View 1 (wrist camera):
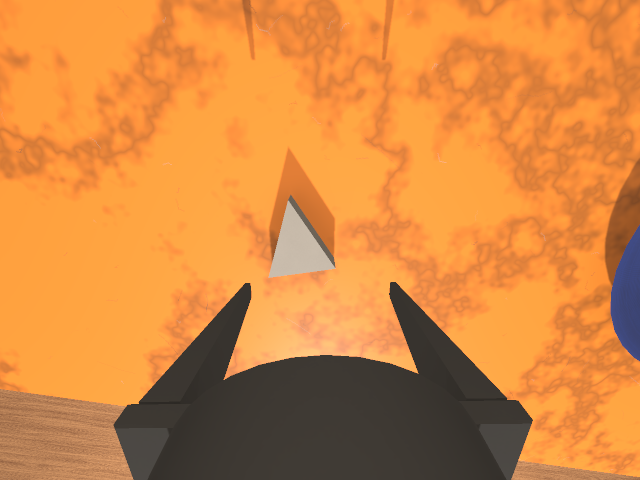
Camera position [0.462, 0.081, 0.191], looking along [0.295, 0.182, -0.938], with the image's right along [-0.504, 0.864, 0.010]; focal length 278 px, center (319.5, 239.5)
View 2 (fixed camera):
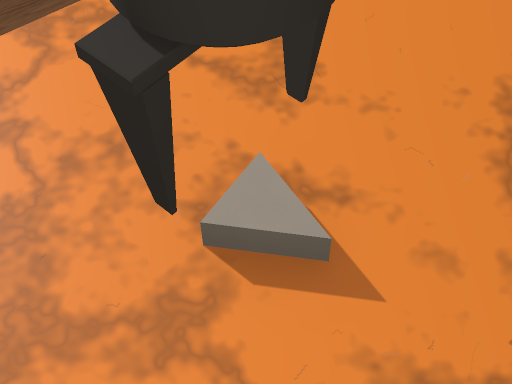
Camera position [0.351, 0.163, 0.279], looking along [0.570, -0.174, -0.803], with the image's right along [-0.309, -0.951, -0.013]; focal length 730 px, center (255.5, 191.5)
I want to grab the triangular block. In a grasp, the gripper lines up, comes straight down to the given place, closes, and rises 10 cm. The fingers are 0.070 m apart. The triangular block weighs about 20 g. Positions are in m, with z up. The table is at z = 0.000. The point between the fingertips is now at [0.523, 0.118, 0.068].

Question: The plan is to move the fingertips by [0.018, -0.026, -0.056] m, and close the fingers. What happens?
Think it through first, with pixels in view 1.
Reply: Open fingertips: [223, 251] and [324, 250]
Their height above the table: 0.011 m
Way in: a finger hits the triangular block at [327, 256].
Answer: A finger hits the triangular block on the way in.

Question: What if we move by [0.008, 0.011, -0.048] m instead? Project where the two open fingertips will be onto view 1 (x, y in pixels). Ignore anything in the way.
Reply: [275, 269] and [378, 268]

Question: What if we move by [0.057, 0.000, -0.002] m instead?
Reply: [209, 363] and [331, 362]

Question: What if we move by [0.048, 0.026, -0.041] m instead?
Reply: [268, 327] and [366, 326]
